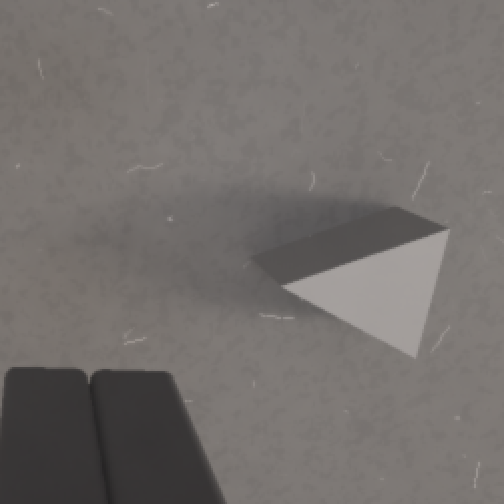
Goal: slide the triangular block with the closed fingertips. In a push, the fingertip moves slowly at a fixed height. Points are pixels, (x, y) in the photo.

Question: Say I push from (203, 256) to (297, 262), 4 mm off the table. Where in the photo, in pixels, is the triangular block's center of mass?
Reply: (357, 276)

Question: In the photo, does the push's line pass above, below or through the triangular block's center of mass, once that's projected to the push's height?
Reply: Through it

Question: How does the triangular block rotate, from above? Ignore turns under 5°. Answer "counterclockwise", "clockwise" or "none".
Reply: none
